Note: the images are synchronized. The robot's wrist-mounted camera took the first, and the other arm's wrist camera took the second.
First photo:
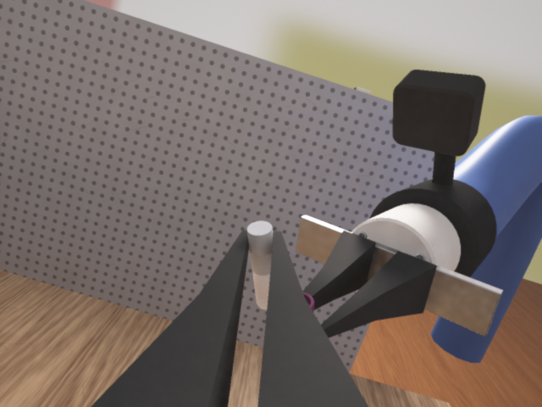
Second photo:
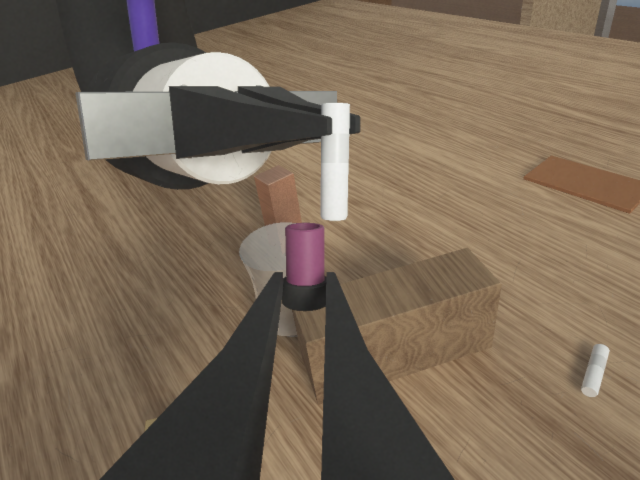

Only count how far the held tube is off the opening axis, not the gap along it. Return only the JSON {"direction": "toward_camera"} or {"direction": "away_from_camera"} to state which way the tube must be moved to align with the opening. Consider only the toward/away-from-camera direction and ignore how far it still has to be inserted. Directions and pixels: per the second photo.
{"direction": "toward_camera"}
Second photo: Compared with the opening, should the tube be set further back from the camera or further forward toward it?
Further forward
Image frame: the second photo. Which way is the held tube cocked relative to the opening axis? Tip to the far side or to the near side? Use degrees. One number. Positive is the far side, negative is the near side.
-3
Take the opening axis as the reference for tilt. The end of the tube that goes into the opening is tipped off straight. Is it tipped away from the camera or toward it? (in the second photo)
toward
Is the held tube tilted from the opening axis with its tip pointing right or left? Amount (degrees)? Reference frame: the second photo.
Left, 1°
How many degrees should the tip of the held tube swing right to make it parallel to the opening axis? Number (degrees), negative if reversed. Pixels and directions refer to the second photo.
1
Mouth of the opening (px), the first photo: (298, 301)
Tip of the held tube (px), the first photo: (267, 302)
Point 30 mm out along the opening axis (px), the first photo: (299, 236)
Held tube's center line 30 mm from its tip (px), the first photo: (260, 238)
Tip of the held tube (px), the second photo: (333, 218)
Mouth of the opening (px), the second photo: (304, 226)
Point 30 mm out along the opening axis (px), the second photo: (303, 121)
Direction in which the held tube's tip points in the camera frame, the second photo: [-0.01, 0.98, 0.19]
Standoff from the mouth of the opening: 0.7 mm
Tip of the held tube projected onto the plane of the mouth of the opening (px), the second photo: (333, 220)
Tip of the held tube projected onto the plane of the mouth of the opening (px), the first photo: (267, 303)
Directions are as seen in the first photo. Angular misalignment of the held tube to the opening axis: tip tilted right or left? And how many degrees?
Right, 3°
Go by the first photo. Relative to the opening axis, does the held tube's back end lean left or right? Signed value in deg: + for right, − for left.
-3
